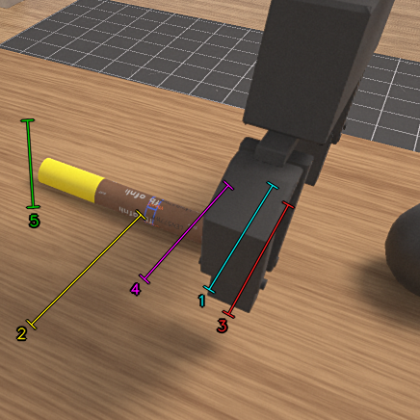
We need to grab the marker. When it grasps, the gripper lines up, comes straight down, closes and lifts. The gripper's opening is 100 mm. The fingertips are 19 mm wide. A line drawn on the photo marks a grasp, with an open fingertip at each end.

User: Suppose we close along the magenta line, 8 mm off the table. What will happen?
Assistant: It's held firmly, and lifts cleanly.
